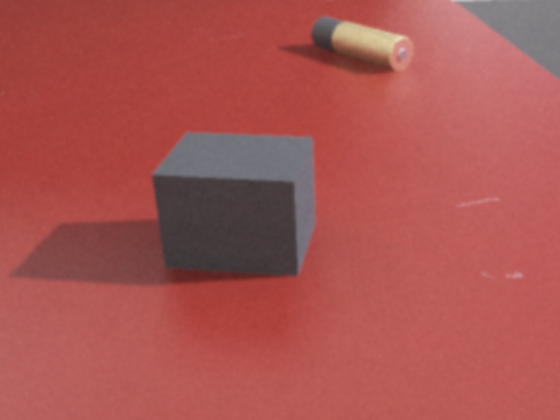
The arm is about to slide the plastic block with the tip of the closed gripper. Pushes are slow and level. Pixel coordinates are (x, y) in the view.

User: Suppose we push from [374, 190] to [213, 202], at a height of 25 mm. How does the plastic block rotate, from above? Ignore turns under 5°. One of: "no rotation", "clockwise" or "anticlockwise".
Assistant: clockwise
